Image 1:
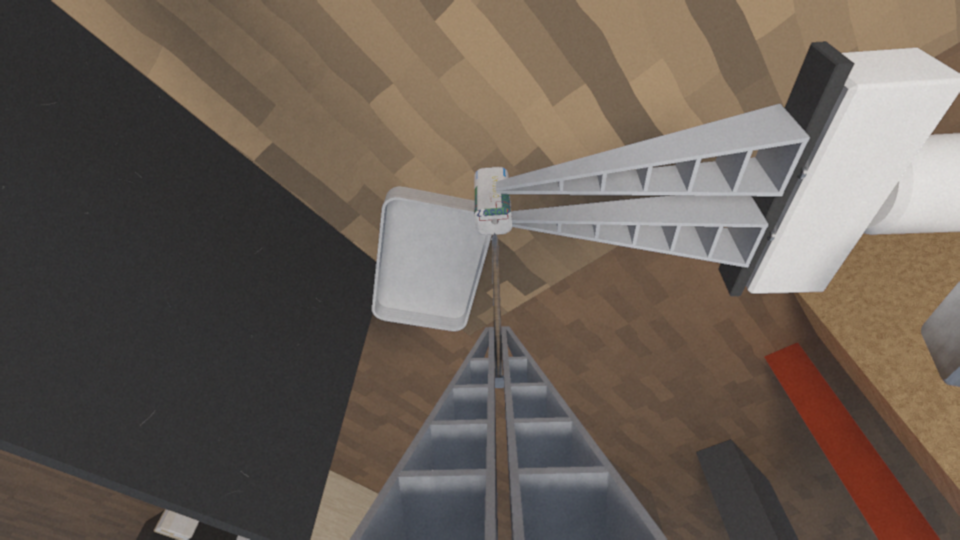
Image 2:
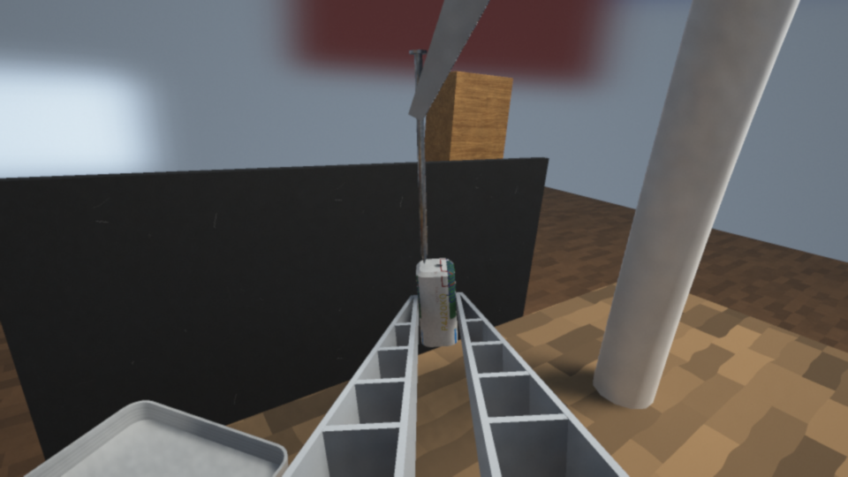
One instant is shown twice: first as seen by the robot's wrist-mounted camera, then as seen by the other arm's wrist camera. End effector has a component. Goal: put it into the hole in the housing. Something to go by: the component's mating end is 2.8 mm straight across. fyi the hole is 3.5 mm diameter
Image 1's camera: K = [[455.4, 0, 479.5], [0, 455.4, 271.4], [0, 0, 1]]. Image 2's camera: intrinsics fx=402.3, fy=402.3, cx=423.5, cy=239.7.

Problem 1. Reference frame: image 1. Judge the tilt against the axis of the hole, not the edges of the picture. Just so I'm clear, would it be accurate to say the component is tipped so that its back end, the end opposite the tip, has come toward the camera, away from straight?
Yes
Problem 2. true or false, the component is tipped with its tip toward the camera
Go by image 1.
false
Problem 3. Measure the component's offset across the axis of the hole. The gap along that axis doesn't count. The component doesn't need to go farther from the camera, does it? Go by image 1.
No, it doesn't.
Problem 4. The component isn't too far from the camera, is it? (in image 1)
Yes, it is.
